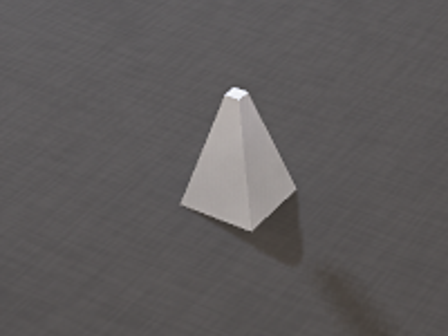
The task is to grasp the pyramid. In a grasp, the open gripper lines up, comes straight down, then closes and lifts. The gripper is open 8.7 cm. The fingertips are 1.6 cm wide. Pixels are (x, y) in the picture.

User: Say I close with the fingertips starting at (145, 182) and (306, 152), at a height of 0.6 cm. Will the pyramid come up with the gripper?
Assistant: No
